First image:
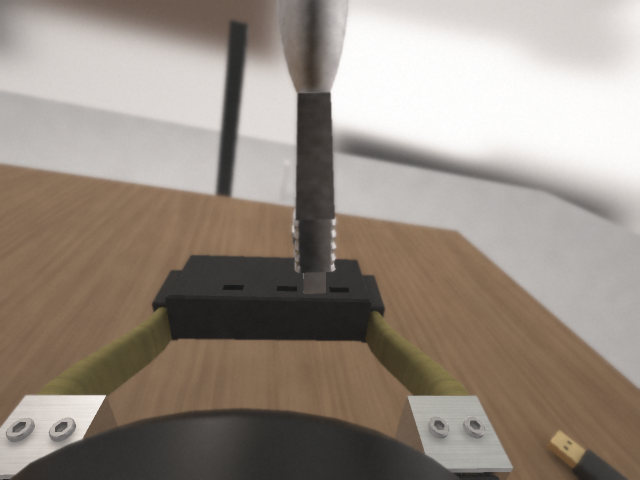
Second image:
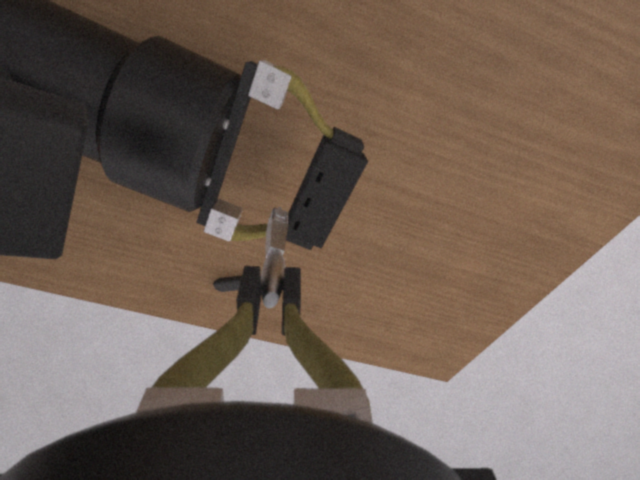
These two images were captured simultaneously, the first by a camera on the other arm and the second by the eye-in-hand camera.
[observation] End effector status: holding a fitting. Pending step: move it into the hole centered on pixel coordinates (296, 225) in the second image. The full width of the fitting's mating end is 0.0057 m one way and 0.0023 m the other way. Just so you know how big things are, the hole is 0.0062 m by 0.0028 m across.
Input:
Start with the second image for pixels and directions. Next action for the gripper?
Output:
Swing the fitting's tail end 3.5° farther from the camera, pivoting on its tip. Move the fitting 10.7 mm right and 13.1 mm farther from the camera. Then push it straight in.

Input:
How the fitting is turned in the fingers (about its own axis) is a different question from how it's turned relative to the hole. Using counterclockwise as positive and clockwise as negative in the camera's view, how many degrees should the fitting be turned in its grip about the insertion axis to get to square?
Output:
+18.8°

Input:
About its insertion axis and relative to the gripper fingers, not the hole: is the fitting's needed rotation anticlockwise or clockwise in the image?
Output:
anticlockwise
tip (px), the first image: (314, 291)
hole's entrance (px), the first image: (339, 289)
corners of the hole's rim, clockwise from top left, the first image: (329, 287), (348, 287), (349, 292), (329, 292)
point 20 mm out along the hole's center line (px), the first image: (345, 231)
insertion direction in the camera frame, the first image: [-0.06, 0.90, 0.43]
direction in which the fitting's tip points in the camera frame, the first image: [0.00, 0.90, 0.44]
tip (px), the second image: (278, 211)
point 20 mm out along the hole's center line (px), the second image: (296, 243)
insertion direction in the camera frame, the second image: [-0.04, -0.51, 0.86]
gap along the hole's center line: 9.1 mm
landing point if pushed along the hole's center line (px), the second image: (279, 204)
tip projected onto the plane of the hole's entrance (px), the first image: (312, 318)
